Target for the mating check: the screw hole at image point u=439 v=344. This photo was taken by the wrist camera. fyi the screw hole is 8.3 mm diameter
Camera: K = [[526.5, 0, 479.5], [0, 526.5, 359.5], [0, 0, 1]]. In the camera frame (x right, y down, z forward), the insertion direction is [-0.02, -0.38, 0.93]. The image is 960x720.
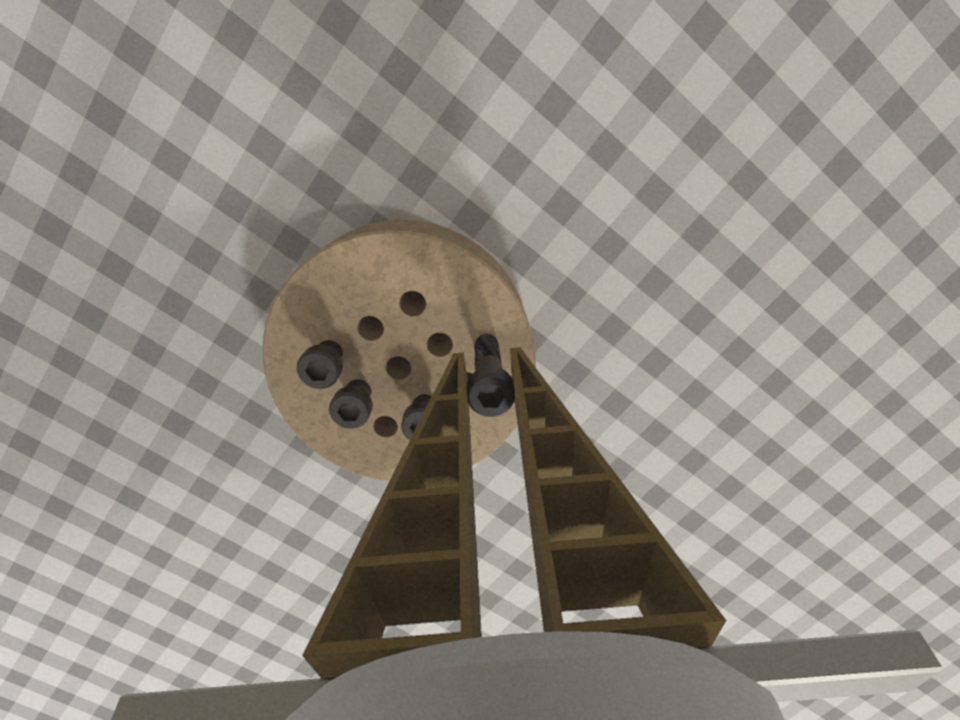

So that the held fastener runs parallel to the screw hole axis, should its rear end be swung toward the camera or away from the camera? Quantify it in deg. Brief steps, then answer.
Tip at [486, 345]
30 mm back along its center line: [490, 385]
If it were straight, that would be at [490, 385]
The difference has a component of 0.0 px toward the camera
At about 3.47 px/mm, that's 0.0 / 3.47 = 0.0 mm
Its rear end leans asin(0.0 / 30) = 0° that way
Answer: 0 degrees
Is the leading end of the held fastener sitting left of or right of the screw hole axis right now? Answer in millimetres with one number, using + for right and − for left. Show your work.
Tip at [486, 345], screw hole at [439, 344]
Gap along the axis ≈ 0.1 mm
Pushed straight in, it lands at [486, 344]
Its miss has a component of 46.6 px right
Scale that way ≈ 3.18 px/mm
Offset = 46.6 / 3.18 = 14.7 mm
Answer: 14.7
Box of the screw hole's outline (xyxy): [426, 332, 452, 356]
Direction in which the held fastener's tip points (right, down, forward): [-0.02, -0.38, 0.93]
